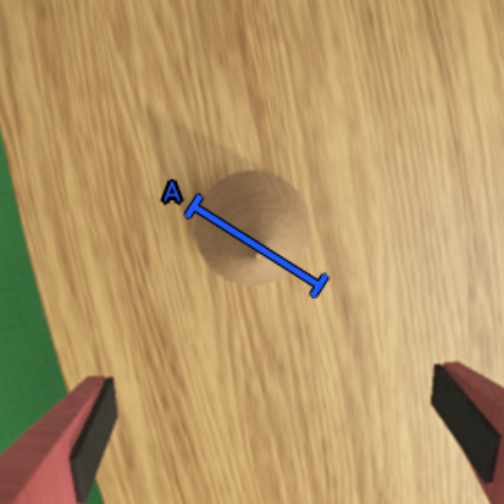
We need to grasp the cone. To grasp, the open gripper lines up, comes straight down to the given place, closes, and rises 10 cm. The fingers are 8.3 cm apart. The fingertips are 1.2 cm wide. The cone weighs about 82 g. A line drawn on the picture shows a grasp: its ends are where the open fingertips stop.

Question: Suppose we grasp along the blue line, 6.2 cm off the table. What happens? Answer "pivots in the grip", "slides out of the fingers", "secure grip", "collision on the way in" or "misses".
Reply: secure grip
